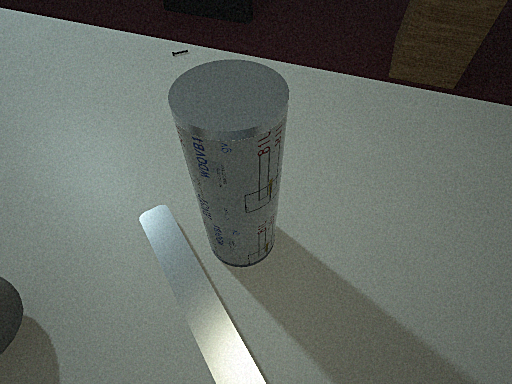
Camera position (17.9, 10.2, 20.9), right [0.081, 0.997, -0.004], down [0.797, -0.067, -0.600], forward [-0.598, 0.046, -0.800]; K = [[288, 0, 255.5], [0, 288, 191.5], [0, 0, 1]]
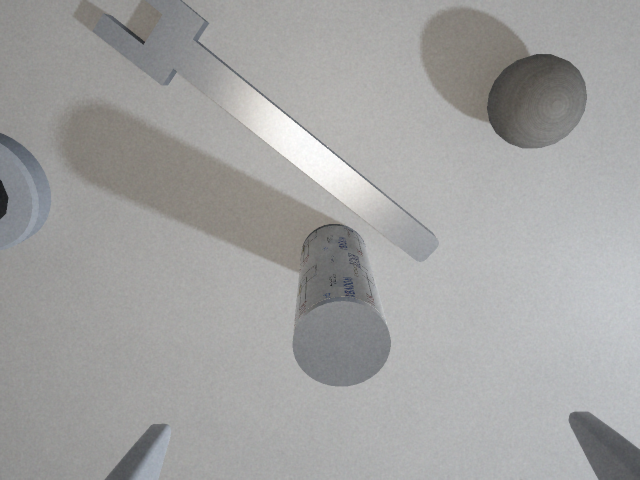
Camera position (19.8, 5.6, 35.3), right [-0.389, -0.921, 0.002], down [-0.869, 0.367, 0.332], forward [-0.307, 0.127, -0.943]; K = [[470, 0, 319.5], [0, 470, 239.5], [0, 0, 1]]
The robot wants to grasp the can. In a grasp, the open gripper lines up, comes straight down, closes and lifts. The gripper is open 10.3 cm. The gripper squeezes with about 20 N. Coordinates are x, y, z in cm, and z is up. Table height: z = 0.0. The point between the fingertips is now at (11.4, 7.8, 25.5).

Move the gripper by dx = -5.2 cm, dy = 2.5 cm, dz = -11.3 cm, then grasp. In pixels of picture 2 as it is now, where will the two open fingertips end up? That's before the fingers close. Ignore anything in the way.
(240, 364) and (436, 358)

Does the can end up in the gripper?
No.
